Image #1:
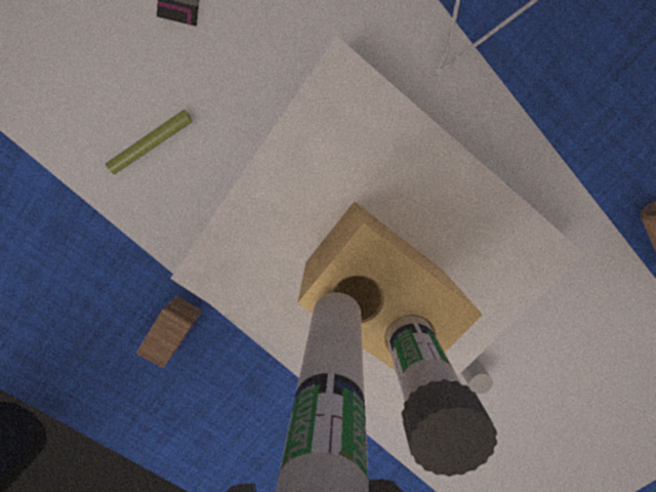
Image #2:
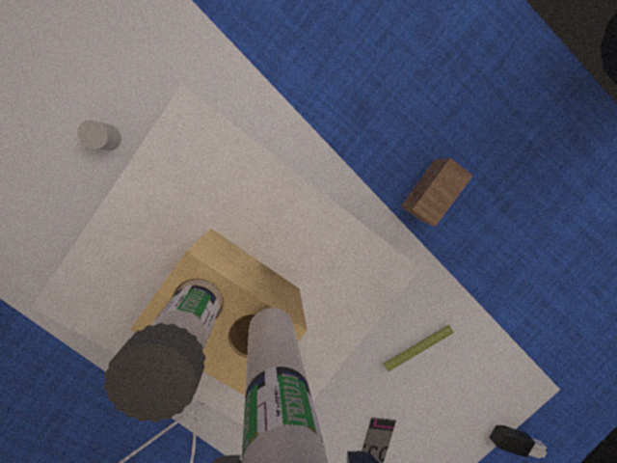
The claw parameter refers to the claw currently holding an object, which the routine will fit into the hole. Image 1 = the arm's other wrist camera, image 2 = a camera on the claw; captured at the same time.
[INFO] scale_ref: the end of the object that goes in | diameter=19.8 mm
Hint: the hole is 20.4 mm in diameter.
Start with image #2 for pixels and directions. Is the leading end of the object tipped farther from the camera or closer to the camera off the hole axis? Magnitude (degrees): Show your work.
If it were straight, the object would be seen about 28° from end-on
It's seen about 25° from end-on
Its tail end leans 28 - 25 = 3° closer to the camera, so its leading end points farther from the camera
Answer: Farther, 3°
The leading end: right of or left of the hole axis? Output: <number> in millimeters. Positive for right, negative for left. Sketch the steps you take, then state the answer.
Leading end at (271, 328), hole at (253, 336)
Gap along the axis ≈ 1.9 mm
Pushed straight in, it lands at (271, 326)
Its miss has a component of 17.3 px right
Scale that way ≈ 2.21 px/mm
Offset = 17.3 / 2.21 = 7.8 mm
Answer: +7.8
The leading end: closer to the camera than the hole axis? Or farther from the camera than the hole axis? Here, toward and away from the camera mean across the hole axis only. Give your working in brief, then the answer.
Image #2: leading end at (271, 328), hole at (253, 336)
Image #1: leading end at (336, 312), hole at (357, 300)
Let g be the gap along the axis, d the offset away from image #2's camera, and s the offset to the right in image #2
s ≈ 7.8 mm
In image #2 it looks -4.5 mm out along the axis: 0.5 g + 0.87 d - 0.04 s = -4.5
In image #1 it looks 3.8 mm out along the axis: 0.44 g - 0.86 d - 0.26 s = 3.8
Solving: g = 1.8 mm, d = -5.9 mm
Answer: Closer
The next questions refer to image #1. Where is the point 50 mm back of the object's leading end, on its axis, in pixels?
(329, 407)
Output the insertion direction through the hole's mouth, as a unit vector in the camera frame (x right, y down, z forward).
[0.01, -0.29, 0.96]
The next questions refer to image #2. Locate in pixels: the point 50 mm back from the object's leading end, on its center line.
(278, 401)
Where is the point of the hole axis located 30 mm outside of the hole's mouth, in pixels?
(247, 379)
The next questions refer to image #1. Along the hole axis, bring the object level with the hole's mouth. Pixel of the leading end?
(336, 310)
